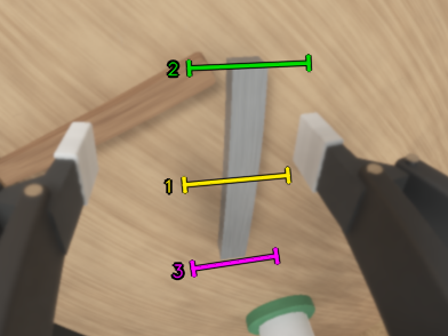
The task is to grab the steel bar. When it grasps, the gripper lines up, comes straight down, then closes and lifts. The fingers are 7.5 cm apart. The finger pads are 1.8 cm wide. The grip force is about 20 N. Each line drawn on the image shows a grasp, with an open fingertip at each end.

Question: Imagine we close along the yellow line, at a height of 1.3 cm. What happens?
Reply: It's held firmly, and lifts cleanly.
